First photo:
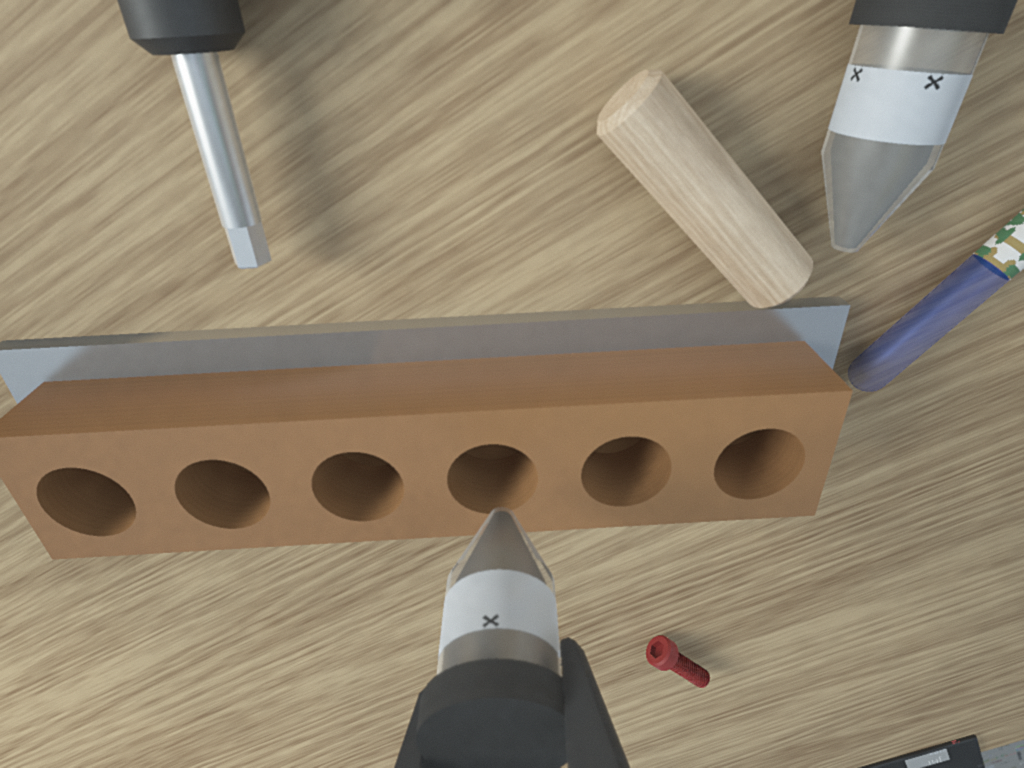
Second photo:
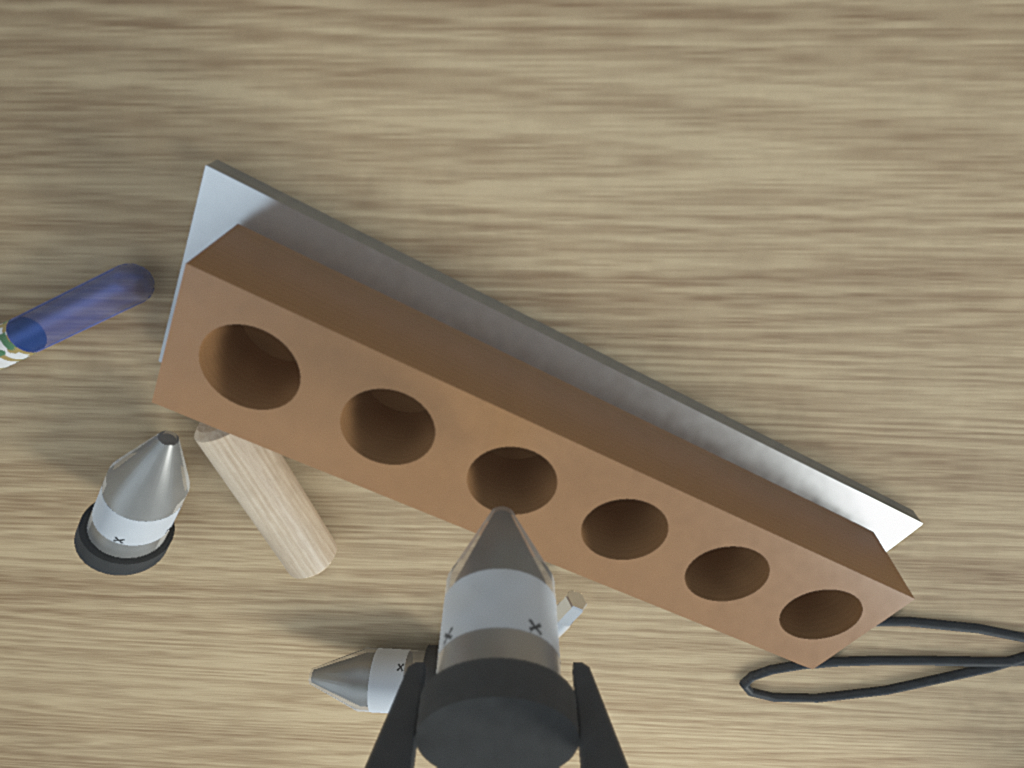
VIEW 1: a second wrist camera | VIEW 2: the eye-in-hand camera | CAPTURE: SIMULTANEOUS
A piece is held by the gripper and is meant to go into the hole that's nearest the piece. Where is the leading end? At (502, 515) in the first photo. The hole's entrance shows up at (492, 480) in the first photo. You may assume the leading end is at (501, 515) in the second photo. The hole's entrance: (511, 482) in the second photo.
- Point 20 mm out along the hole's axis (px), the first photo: (493, 537)
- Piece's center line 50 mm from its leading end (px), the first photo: (498, 725)
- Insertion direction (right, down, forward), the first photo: [-0.04, -0.53, 0.85]
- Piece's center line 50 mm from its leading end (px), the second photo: (497, 724)
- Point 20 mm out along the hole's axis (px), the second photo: (508, 540)
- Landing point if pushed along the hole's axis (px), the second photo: (504, 478)
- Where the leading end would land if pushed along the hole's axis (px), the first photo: (500, 480)
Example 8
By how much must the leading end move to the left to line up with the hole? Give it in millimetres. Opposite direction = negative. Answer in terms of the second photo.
-1.9
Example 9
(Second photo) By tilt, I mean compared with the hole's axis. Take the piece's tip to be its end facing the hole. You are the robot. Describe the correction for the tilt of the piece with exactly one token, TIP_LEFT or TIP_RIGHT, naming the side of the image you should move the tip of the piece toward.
TIP_RIGHT
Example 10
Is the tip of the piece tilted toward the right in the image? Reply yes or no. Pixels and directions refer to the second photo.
no
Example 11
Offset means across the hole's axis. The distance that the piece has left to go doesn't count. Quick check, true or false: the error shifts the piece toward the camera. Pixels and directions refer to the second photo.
True
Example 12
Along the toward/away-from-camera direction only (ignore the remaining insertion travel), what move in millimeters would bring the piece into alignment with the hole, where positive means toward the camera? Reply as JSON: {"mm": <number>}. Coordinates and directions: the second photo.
{"mm": -1.0}
